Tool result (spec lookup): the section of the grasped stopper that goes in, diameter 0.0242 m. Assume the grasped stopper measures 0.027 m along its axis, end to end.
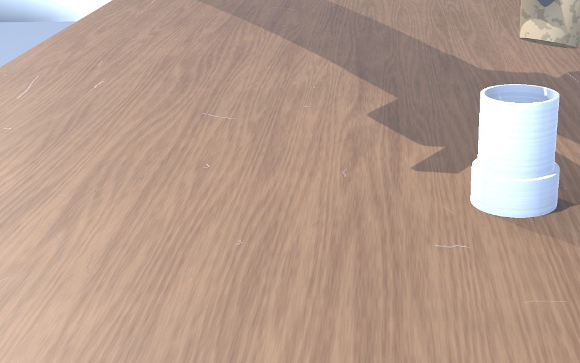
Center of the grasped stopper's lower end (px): (548, 43)
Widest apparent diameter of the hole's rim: 71 px
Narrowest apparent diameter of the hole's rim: 18 px
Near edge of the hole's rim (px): (518, 102)
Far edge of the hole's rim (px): (520, 85)
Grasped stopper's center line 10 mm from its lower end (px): (554, 13)
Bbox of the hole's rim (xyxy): [484, 85, 555, 102]
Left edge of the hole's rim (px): (484, 92)
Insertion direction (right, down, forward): [0.03, 0.94, 0.35]
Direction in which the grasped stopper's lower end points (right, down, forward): [-0.19, 0.98, 0.12]
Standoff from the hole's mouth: 20.3 mm
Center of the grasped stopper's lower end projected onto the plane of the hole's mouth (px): (544, 100)
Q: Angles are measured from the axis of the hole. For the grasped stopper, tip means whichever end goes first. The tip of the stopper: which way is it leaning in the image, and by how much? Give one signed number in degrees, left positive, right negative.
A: 8.6°
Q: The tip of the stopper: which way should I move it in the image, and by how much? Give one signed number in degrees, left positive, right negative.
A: -8.6°
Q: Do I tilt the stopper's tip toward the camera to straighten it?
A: No.
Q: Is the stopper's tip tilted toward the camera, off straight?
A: Yes.
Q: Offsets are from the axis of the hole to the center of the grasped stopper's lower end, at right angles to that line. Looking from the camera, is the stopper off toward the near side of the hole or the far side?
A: Near side
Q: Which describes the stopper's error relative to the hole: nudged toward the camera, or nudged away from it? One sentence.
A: It's nudged toward the camera.
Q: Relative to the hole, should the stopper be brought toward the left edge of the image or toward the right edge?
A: It should be brought toward the left edge.
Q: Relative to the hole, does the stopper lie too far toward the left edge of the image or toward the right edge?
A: It lies too far toward the right edge.
